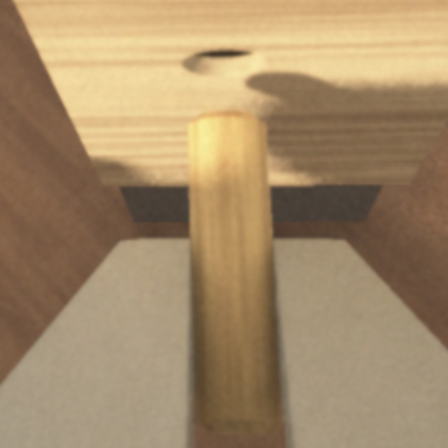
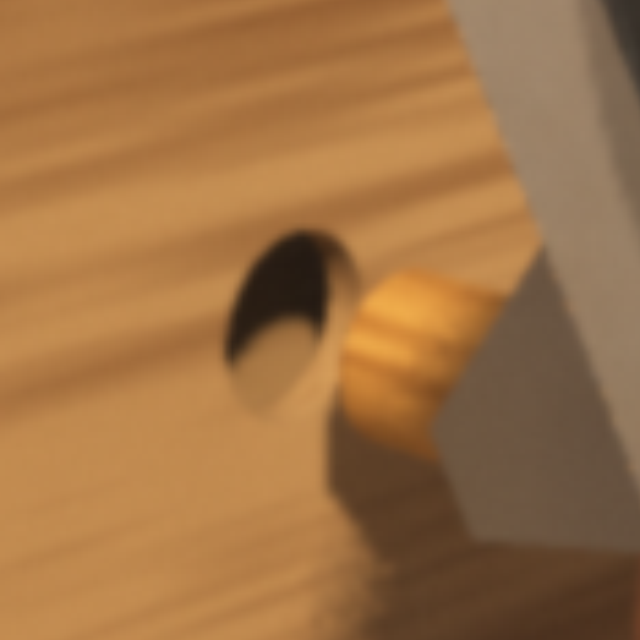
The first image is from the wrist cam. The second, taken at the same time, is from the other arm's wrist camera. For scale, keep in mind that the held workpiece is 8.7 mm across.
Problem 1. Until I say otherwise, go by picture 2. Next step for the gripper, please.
It's lined up and straight, so slide it straight in.
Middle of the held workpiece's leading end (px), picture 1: [226, 117]
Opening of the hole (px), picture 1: [224, 63]
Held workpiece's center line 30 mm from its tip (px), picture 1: [239, 424]
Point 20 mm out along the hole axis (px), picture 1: [231, 247]
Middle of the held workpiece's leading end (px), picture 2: [385, 351]
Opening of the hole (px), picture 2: [294, 326]
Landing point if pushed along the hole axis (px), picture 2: [294, 323]
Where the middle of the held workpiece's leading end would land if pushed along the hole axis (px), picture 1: [223, 63]
